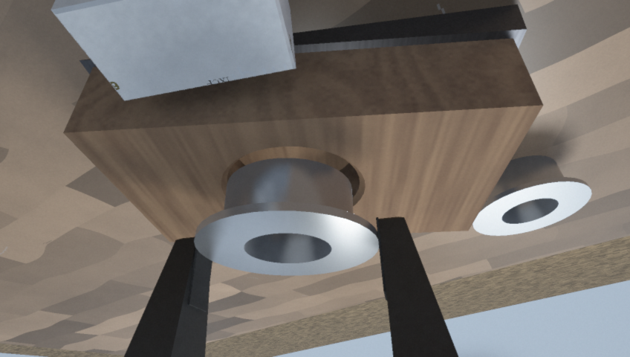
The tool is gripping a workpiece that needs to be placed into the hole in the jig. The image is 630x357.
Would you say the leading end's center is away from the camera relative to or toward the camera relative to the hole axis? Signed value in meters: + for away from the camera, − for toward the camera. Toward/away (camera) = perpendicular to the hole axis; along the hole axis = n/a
-0.003

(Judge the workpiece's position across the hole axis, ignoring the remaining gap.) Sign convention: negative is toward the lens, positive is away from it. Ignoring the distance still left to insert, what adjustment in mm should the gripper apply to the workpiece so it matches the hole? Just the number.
3

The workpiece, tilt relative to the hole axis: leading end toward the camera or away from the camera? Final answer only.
Toward

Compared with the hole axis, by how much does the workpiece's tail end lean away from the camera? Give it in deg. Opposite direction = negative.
3
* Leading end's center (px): [289, 191]
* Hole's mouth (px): [293, 190]
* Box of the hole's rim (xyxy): [227, 150, 359, 220]
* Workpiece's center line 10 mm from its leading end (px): [288, 225]
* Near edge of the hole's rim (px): [295, 150]
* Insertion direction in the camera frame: [-0.01, -0.84, 0.54]
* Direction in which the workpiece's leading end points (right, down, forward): [0.00, -0.86, 0.50]
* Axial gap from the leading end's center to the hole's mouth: 0.003 m
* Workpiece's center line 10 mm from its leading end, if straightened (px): [288, 224]
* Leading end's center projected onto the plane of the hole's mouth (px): [290, 184]
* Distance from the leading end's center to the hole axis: 0.003 m
